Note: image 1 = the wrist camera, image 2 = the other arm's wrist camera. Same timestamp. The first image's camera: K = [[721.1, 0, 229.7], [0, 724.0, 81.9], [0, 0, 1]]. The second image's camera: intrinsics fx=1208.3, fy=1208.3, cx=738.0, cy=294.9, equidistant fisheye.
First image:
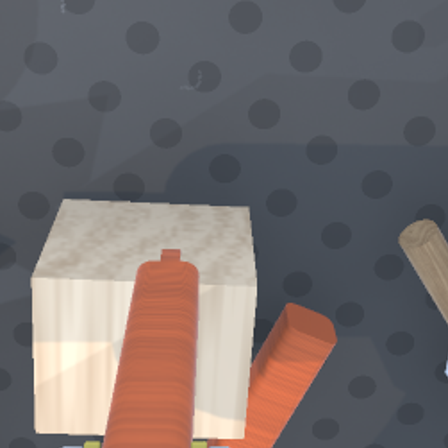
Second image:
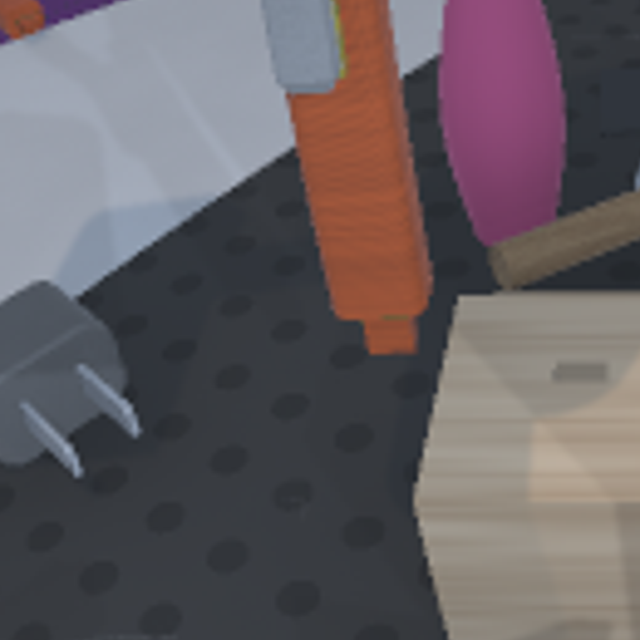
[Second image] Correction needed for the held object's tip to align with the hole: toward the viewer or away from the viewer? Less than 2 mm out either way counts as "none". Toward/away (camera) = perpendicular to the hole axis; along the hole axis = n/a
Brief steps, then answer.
The second image: tip at [394, 345], hole at [581, 371]
The first image: tip at [171, 264], hole at [159, 368]
Let g be the gap along the axis, d the offset away from the second image's camera, and s the offset to the right in the second image
s ≈ -25.3 mm
In the second image it looks 5.9 mm out along the axis: 0.76 g + 0.64 d + 0.06 s = 5.9
In the first image it looks 0.4 mm across the axis (right is positive): 0.97 d + 0.26 s = 0.4
Solving: g = 3.7 mm, d = 7.2 mm
=> Toward

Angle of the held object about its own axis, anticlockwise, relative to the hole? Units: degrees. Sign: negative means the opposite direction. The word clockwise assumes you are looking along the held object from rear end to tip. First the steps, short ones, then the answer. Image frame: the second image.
Across its tip, its midline runs from [371, 346] to [417, 344]
Matched to the hole, that would run from [371, 345] to [417, 345]
So it's rolled about 2° anticlockwise
=> +2

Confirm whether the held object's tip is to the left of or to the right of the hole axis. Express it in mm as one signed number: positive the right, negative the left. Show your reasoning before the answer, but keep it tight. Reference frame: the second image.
Tip at [394, 345], hole at [581, 371]
Gap along the axis ≈ 3.7 mm
Pushed straight in, it lands at [398, 365]
Its miss has a component of 179.7 px to the left
Scale that way ≈ 7.12 px/mm
Offset = 179.7 / 7.12 = 25.2 mm
=> -25.2

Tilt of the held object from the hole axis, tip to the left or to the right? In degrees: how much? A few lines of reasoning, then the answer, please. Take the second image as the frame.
Tip at [394, 345]
30 mm back along its center line: [357, 162]
If it were straight, that would be at [358, 160]
The difference has a component of 1.0 px to the left
At about 7.85 px/mm, that's 1.0 / 7.85 = 0.1 mm
Its rear end leans asin(0.1 / 30) = 0° that way
=> 0 deg

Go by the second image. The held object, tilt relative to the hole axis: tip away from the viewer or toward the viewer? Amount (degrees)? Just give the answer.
1 deg away
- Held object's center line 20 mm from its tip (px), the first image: [163, 335]
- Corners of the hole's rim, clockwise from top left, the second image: [555, 361], [608, 361], [607, 380], [553, 381]
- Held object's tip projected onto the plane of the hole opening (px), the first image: [172, 253]
